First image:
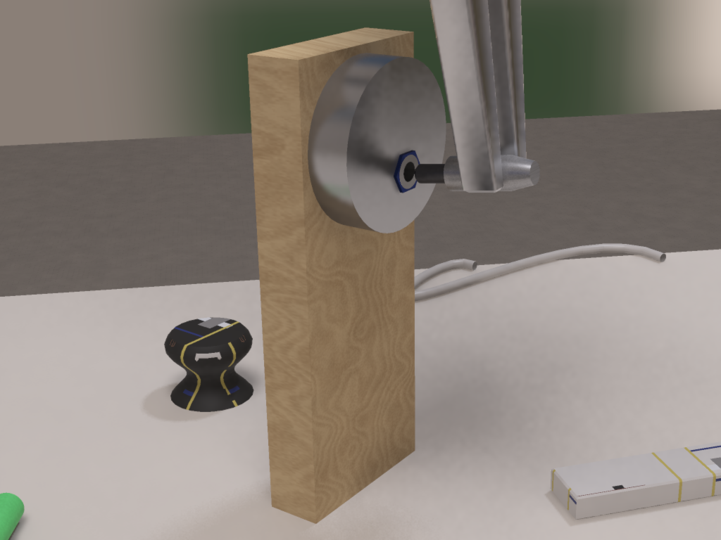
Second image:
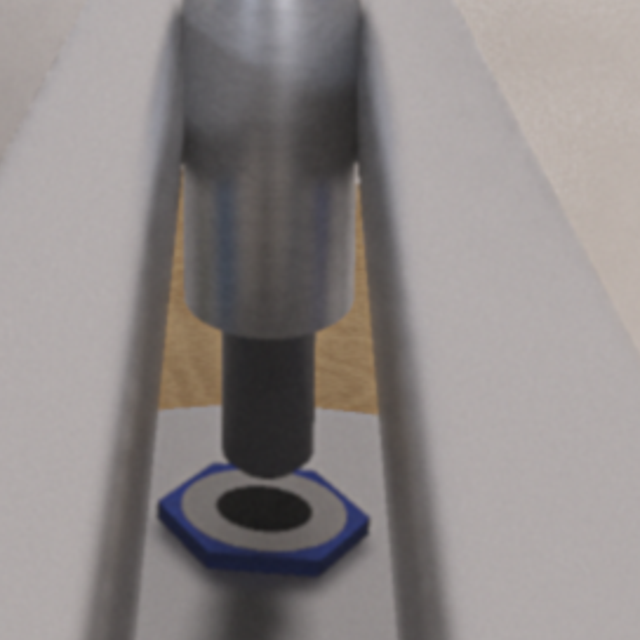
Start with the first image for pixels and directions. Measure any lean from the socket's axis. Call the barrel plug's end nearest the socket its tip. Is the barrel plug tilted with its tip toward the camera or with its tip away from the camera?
It's tilted 2° with its tip toward the camera.
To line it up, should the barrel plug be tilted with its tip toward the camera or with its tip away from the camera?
Tilt it 2° with its tip away from the camera.
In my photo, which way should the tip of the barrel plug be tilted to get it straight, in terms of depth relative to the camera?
Away from the camera
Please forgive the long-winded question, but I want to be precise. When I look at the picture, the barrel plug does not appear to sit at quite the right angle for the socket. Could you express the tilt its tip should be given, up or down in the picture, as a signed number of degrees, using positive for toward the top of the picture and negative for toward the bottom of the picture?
+9°
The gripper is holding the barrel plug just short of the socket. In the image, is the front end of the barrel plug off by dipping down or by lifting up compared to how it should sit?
down
